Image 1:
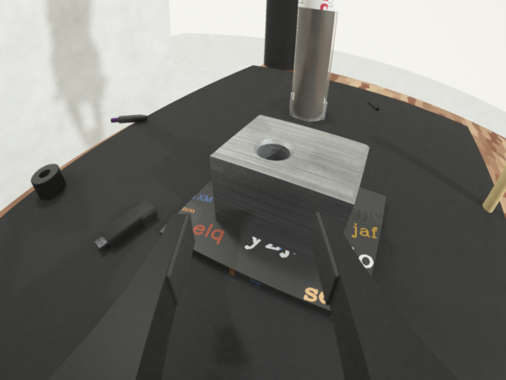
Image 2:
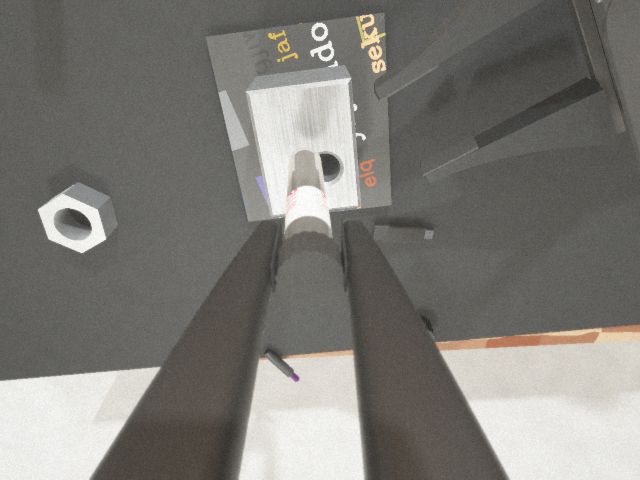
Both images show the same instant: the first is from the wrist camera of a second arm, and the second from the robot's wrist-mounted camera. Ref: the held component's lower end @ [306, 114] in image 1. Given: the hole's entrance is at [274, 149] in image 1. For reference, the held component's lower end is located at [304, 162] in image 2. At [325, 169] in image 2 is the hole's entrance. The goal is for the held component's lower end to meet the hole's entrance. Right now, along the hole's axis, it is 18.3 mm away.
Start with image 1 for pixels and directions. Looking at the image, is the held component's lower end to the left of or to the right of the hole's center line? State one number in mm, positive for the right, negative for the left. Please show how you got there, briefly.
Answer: Tip at [306, 114], hole at [274, 149]
Gap along the axis ≈ 18.3 mm
Pushed straight in, it lands at [302, 147]
Its miss has a component of 27.7 px to the right
Scale that way ≈ 2.01 px/mm
Offset = 27.7 / 2.01 = 13.8 mm
So: 13.8
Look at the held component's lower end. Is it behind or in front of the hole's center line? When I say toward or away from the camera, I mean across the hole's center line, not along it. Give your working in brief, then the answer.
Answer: Image 1: tip at [306, 114], hole at [274, 149]
Image 2: tip at [304, 162], hole at [325, 169]
Let g be the gap along the axis, d the offset away from image 1's camera, and s the offset to the right in image 1
s ≈ 13.8 mm
In image 1 it looks 17.9 mm out along the axis: 0.85 g + 0.52 d - 0.03 s = 17.9
In image 2 it looks -9.6 mm across the axis (right is positive): -0.94 d - 0.33 s = -9.6
Solving: g = 18.3 mm, d = 5.4 mm
So: Behind
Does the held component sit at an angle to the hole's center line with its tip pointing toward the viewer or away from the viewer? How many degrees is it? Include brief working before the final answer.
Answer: If it were straight, the held component would be seen about 67° from end-on
It's seen about 65° from end-on
Its rear end leans 67 - 65 = 2° toward the viewer, so its tip points away from the viewer
So: Away, 2°
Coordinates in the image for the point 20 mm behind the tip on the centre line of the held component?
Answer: [311, 74]
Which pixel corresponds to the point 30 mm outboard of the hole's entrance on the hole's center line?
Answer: [278, 91]
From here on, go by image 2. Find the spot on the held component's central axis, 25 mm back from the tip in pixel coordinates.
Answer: [305, 181]
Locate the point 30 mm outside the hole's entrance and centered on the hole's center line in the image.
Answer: [327, 191]
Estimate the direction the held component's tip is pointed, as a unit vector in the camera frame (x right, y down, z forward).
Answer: [-0.05, -0.50, 0.87]
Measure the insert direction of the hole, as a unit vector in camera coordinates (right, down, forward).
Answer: [-0.02, -0.50, 0.87]
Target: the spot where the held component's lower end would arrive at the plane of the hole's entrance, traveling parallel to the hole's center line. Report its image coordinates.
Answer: [305, 150]
